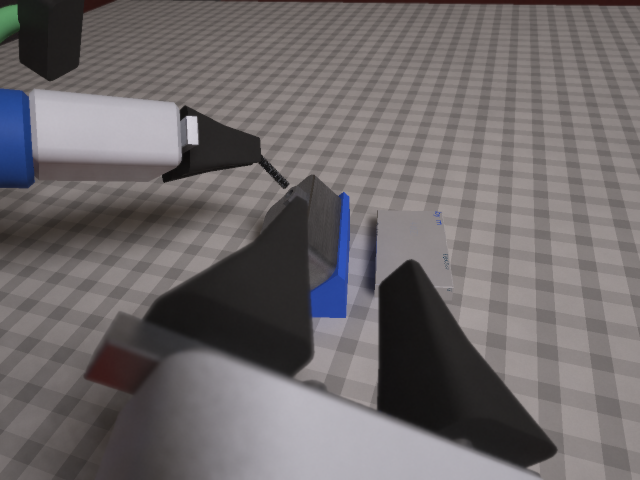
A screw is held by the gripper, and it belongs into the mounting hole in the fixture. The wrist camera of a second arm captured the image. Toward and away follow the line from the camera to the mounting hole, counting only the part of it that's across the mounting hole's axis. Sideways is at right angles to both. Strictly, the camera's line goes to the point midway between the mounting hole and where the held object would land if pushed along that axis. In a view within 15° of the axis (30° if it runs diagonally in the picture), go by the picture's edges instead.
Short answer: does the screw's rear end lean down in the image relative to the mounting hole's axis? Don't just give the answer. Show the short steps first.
Tip at (286, 186)
20 mm back along its center line: (265, 164)
If it were straight, that would be at (263, 166)
The difference has a component of 2.7 px up in the image
At about 1.58 px/mm, that's 2.7 / 1.58 = 1.7 mm
Its rear end leans asin(1.7 / 20) = 5° that way, so its tip points down in the image
Answer: No
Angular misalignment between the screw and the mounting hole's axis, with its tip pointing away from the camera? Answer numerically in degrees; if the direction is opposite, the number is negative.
-4
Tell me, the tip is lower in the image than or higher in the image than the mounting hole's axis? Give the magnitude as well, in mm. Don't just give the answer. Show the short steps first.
Tip at (286, 186), mounting hole at (289, 193)
Gap along the axis ≈ 4.6 mm
Pushed straight in, it lands at (291, 190)
Its miss has a component of 3.9 px up in the image
Scale that way ≈ 1.53 px/mm
Offset = 3.9 / 1.53 = 2.5 mm
Answer: Higher, 2.5 mm
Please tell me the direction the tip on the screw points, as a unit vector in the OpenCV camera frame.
[0.67, 0.66, 0.34]
